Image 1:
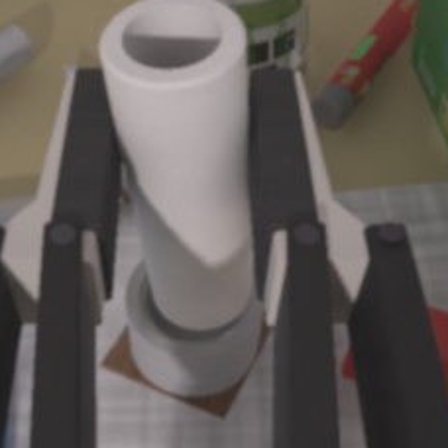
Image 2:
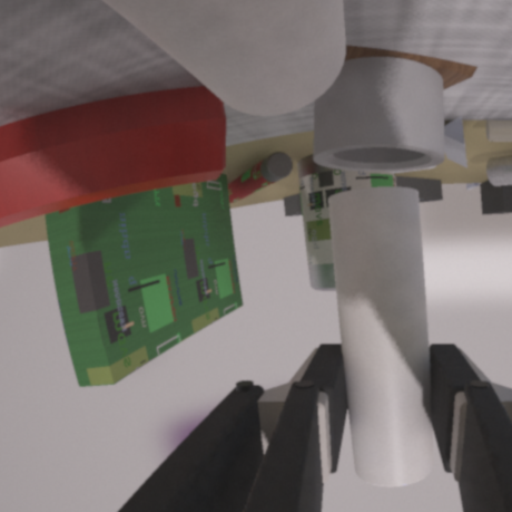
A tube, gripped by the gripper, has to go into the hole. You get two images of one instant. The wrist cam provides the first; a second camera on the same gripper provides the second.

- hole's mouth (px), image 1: (195, 295)
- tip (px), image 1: (201, 286)
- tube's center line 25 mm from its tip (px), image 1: (196, 237)
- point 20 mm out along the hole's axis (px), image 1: (195, 258)
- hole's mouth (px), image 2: (379, 159)
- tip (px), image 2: (373, 195)
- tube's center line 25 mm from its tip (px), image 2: (379, 273)
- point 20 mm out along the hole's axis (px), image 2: (379, 218)
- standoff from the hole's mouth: 12.8 mm
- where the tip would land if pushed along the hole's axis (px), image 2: (373, 156)
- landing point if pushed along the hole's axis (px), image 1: (201, 309)
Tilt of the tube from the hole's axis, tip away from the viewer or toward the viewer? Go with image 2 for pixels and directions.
away
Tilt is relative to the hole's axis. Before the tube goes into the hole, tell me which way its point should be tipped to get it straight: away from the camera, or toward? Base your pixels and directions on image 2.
Toward
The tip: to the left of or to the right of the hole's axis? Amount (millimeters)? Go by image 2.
1.8 mm left
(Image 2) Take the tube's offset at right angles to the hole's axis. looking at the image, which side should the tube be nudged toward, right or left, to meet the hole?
right
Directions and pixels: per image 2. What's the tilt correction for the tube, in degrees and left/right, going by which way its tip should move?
5° right
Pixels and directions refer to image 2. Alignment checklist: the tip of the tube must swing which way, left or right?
right
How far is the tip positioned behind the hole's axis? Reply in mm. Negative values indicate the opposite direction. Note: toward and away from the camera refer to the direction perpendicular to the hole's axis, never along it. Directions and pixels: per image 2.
-4.8
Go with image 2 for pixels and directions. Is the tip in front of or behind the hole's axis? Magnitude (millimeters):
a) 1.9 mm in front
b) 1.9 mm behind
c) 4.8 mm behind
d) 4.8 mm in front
d
